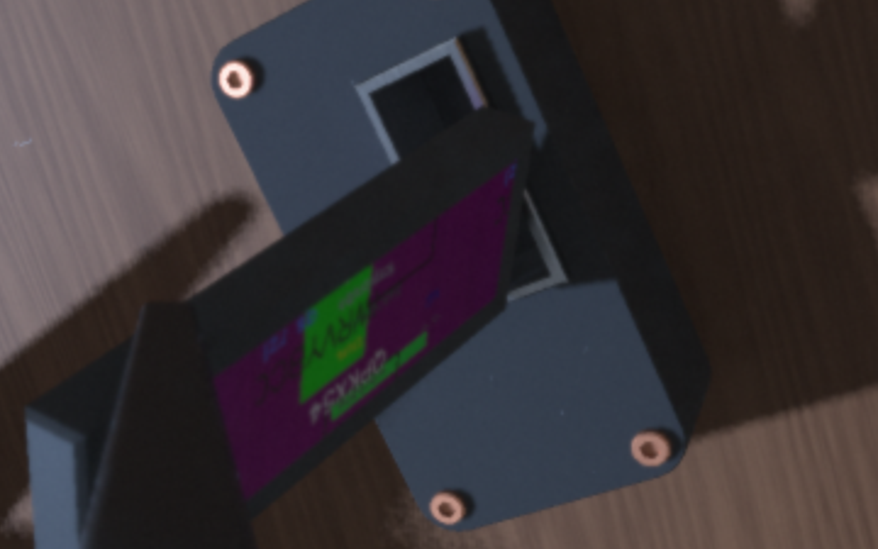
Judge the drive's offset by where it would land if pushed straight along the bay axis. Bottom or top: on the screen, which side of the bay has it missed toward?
bottom
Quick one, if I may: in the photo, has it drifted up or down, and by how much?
Down, 2 mm
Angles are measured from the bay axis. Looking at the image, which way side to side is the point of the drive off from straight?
Right
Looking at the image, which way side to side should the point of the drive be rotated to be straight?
Left
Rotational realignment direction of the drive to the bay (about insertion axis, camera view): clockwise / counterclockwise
counterclockwise
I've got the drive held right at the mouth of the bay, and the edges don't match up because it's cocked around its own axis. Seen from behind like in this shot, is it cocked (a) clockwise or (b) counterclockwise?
a
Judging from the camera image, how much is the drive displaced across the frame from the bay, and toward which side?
7 mm toward the right
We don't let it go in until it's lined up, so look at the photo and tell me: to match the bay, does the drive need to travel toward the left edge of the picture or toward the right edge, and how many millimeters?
Toward the left edge, 7 mm
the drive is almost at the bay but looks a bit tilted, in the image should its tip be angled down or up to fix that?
its tip should be angled down.
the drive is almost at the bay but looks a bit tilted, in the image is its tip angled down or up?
its tip is angled up.
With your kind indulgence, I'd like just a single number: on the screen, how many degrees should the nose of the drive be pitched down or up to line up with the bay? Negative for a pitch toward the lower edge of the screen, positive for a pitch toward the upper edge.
-8°
